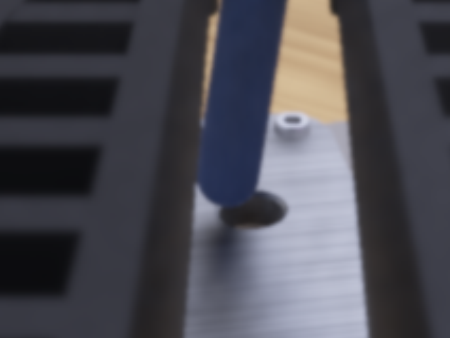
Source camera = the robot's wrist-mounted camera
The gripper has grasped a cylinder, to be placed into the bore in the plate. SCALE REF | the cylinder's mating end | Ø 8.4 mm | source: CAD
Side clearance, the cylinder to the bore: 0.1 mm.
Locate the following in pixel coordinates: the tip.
(223,201)
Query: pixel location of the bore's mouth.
(251,209)
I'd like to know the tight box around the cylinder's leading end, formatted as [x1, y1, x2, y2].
[209, 194, 238, 210]
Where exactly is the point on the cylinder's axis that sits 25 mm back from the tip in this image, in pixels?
(250,28)
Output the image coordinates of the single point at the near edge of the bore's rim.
(251,227)
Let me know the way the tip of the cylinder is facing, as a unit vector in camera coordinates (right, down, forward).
[-0.14, 0.94, 0.30]
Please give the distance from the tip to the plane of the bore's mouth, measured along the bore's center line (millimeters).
1 mm
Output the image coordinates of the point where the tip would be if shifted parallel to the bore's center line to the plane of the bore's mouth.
(223,210)
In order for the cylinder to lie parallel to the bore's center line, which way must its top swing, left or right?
Left
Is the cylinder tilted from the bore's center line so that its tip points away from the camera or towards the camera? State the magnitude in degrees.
0 degrees
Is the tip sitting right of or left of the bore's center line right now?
Left
